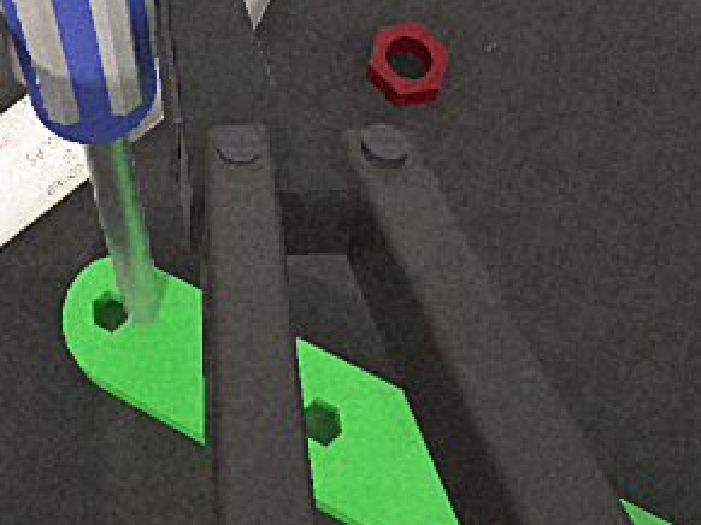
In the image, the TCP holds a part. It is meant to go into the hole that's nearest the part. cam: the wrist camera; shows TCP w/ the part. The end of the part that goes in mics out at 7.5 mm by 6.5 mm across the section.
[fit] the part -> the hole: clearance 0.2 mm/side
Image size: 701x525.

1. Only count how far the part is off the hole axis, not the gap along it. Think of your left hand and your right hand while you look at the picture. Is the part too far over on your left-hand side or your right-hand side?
It's too far over on the right-hand side.

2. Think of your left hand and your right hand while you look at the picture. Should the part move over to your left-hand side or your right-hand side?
It should move over to the left-hand side.

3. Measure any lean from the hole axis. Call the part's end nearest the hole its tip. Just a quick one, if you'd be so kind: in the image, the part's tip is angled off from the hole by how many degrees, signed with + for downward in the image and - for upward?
+8°

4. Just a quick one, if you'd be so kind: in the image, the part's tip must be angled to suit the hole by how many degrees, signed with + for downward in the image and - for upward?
-8°

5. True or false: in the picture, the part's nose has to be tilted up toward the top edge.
True
